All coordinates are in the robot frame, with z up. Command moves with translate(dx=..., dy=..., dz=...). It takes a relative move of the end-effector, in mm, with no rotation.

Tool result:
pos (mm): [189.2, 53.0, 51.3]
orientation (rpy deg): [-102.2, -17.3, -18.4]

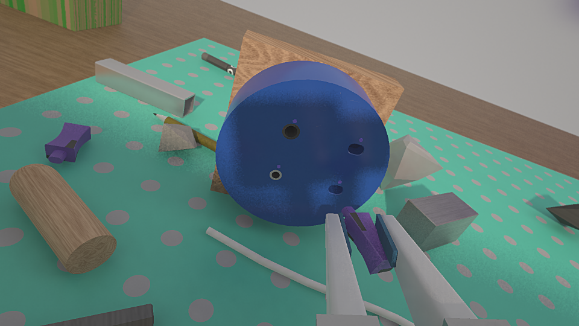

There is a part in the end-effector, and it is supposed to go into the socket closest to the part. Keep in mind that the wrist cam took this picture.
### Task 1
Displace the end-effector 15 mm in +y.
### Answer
translate(dx=0.0, dy=15.0, dz=0.0)
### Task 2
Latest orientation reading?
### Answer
[-102.2, -17.3, -18.4]
